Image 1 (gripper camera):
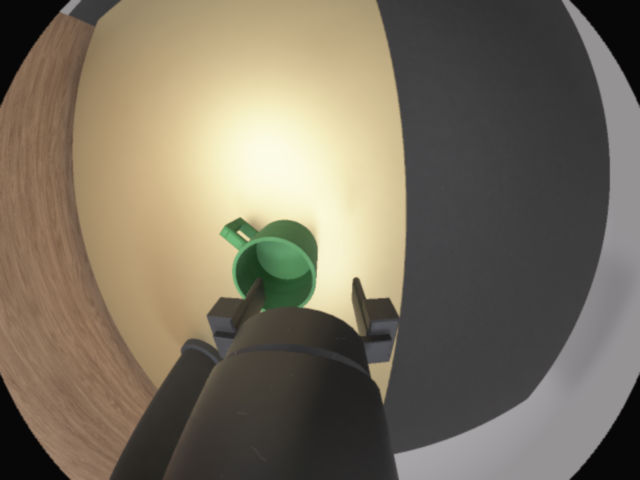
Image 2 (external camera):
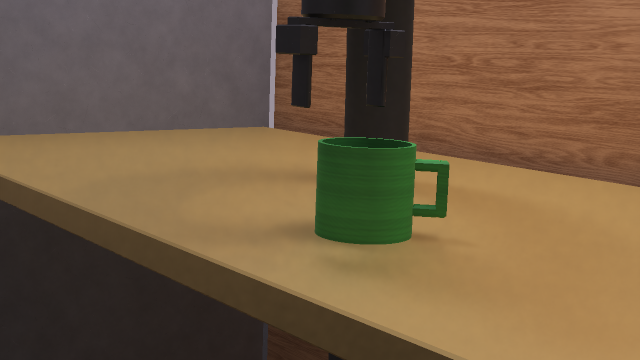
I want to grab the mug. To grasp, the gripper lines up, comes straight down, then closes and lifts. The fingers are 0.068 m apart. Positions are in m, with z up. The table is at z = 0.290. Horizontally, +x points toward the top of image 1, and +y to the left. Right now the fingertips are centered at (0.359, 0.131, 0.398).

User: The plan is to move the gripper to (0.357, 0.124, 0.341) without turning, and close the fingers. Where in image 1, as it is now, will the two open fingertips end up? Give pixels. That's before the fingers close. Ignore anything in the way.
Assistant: (284, 264) and (351, 263)

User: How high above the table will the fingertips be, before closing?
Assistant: 0.051 m

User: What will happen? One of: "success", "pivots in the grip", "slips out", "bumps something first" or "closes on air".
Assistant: success

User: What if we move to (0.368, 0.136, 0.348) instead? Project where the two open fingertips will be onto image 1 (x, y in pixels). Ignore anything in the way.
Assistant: (270, 257) and (339, 256)

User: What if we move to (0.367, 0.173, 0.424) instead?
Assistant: (201, 294) and (292, 299)

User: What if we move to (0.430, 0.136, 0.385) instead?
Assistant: (255, 196) and (346, 194)

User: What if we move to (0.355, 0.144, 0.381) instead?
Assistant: (255, 283) and (333, 284)

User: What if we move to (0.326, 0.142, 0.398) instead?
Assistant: (256, 321) and (335, 322)

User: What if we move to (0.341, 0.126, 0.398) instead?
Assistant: (272, 308) and (355, 308)

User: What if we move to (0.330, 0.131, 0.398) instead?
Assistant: (268, 319) and (349, 319)

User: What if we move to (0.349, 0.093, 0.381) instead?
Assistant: (313, 291) and (390, 289)
